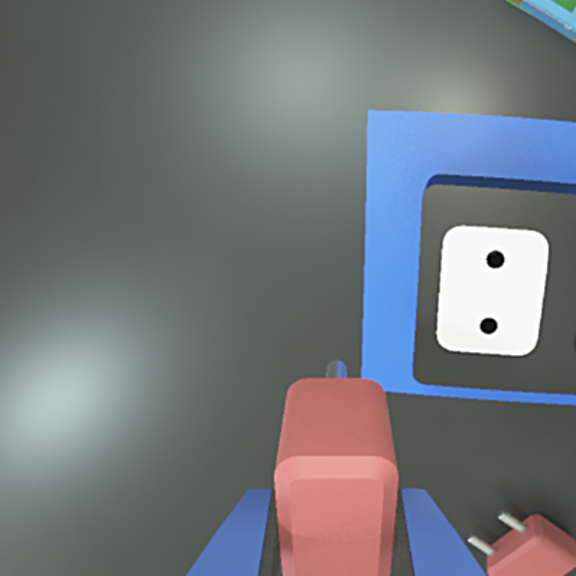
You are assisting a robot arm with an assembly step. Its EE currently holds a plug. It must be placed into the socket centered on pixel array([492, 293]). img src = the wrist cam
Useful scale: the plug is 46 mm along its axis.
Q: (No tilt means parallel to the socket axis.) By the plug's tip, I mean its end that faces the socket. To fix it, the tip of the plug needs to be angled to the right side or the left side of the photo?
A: It needs to be angled to the right side.
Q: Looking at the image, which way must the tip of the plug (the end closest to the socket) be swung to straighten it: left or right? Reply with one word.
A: right
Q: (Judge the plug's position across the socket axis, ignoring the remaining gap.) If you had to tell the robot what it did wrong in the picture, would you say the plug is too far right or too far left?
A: I'd say it's too far left.
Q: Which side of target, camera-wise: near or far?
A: Far.
